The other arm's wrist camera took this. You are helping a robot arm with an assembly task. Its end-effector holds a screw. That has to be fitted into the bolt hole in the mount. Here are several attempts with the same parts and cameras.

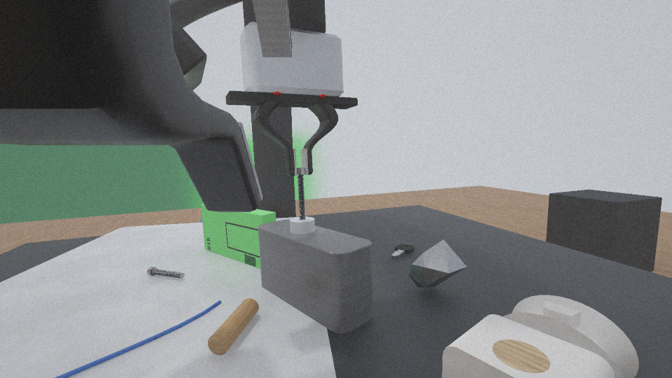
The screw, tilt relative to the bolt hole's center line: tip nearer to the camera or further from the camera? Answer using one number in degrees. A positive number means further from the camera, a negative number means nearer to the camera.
-0.1
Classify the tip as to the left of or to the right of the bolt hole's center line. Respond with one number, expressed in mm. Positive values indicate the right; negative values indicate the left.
0.1
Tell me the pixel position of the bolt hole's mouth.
[302, 219]

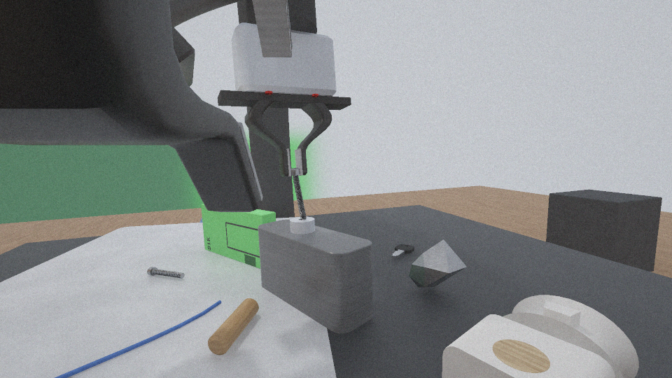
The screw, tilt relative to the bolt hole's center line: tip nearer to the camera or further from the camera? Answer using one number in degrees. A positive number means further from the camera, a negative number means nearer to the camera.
2.9
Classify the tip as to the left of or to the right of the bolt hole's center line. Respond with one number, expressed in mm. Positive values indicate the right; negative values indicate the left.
1.1
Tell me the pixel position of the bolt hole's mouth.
[302, 219]

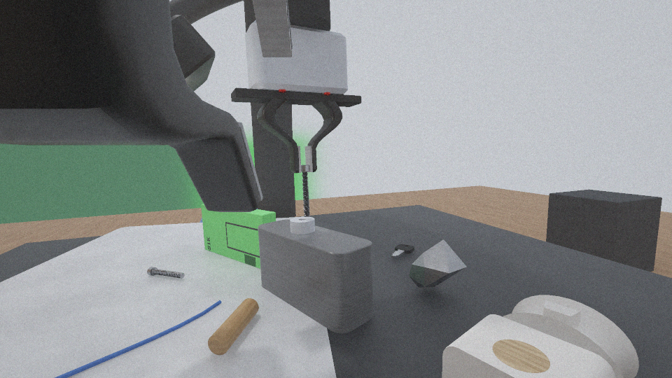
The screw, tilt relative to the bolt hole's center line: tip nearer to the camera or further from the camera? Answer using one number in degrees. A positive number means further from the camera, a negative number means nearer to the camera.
-1.5
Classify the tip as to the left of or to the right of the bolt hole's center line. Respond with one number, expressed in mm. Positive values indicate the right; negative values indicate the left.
3.7
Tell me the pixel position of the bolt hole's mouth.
[302, 219]

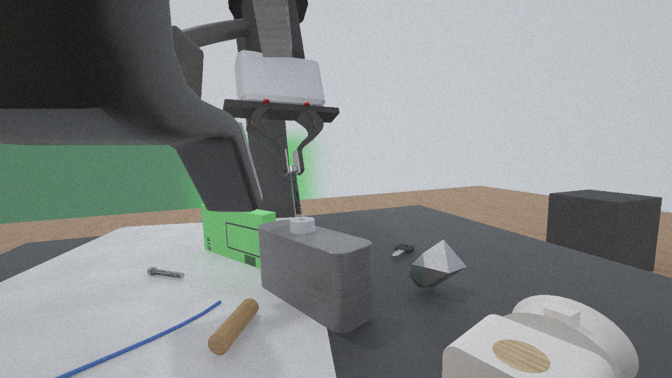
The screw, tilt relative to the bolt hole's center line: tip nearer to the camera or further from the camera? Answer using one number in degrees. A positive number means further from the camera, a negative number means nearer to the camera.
-21.2
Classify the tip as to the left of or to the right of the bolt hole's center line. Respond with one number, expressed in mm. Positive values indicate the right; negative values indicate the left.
-2.4
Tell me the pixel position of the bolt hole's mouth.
[302, 219]

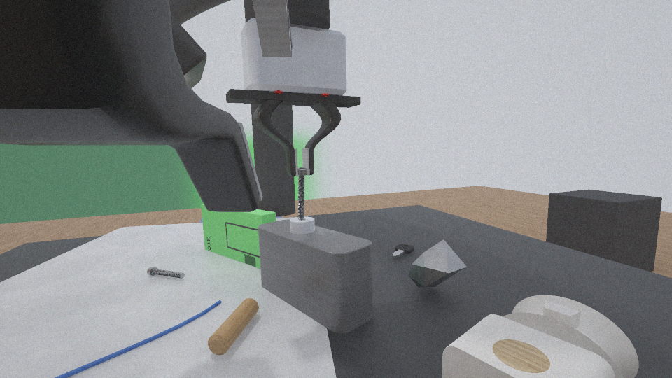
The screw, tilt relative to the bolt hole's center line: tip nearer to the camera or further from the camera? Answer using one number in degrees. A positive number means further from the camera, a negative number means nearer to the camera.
8.6
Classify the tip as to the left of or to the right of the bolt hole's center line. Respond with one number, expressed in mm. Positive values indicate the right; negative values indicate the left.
-1.1
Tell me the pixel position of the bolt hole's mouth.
[302, 219]

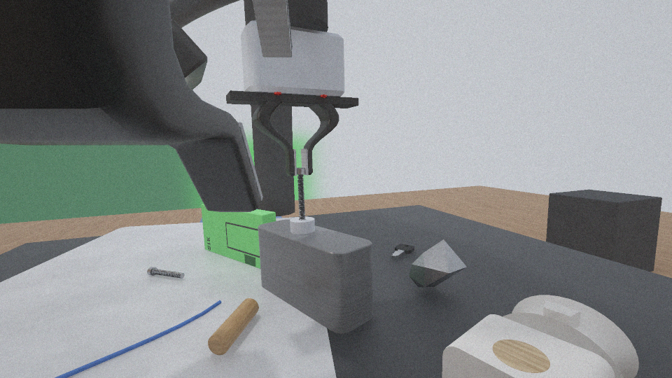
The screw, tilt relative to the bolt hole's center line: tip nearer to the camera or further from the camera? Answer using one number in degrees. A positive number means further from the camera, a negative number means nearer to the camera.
0.0
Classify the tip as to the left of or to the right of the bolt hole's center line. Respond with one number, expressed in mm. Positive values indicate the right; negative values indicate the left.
0.0
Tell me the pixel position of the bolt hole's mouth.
[302, 219]

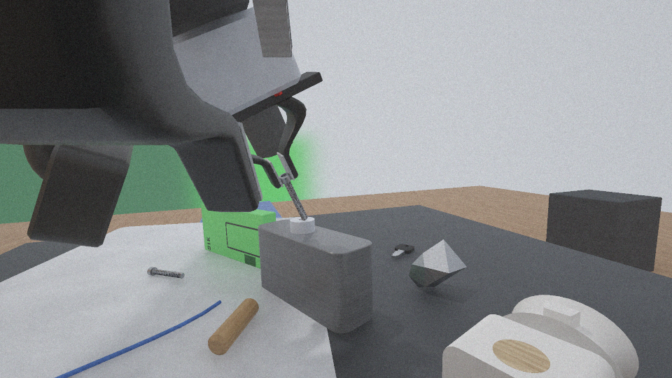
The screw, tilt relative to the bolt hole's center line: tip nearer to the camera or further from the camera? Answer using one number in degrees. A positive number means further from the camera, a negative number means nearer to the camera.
23.0
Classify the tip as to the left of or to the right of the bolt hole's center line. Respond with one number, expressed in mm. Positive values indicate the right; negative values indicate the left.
2.1
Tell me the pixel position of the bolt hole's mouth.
[302, 219]

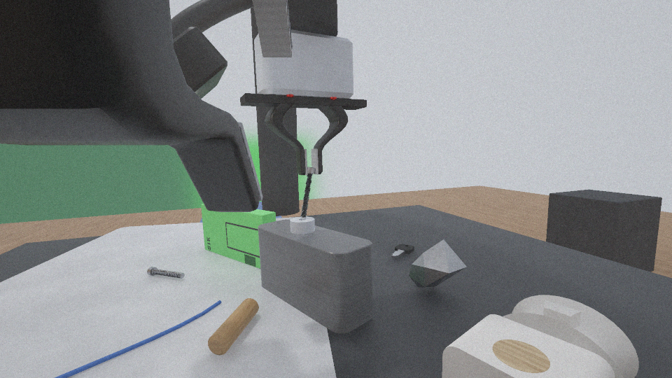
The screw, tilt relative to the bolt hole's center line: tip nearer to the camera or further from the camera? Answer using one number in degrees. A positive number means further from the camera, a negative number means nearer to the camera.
-4.9
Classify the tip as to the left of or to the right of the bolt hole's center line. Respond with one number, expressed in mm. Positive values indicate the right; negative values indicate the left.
0.8
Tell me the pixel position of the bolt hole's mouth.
[302, 219]
